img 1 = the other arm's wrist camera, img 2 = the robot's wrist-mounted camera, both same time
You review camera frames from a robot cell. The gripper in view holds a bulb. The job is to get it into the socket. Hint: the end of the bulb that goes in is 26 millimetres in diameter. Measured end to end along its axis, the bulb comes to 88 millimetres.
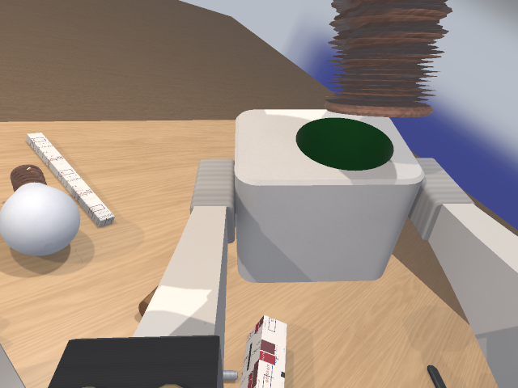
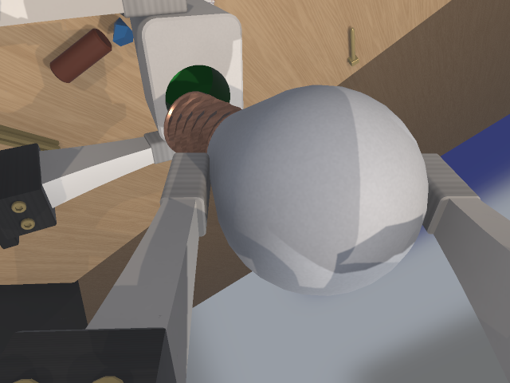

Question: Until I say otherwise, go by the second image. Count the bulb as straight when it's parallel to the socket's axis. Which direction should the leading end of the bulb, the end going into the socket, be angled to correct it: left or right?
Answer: right
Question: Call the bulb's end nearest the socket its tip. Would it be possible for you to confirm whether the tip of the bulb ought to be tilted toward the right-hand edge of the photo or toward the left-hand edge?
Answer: It ought to be tilted toward the right-hand edge.
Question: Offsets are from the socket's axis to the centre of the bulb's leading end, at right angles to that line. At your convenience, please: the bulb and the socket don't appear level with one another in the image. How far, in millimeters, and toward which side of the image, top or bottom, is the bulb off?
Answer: Toward the bottom, 4 mm
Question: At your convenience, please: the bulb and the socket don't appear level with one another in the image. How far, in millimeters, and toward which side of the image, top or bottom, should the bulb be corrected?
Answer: Toward the top, 4 mm
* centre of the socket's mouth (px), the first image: (343, 141)
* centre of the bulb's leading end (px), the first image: (376, 112)
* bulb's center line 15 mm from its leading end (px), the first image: (384, 45)
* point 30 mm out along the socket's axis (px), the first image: (367, 28)
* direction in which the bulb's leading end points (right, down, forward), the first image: [-0.02, 0.95, 0.32]
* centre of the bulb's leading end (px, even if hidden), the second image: (190, 123)
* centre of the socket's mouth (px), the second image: (198, 99)
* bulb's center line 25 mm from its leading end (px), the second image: (234, 146)
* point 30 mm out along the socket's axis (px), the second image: (221, 129)
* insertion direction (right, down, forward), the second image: [-0.38, -0.55, 0.75]
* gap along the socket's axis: 13 mm
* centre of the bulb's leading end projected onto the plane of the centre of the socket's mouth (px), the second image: (183, 110)
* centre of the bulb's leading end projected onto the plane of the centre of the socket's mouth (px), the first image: (364, 155)
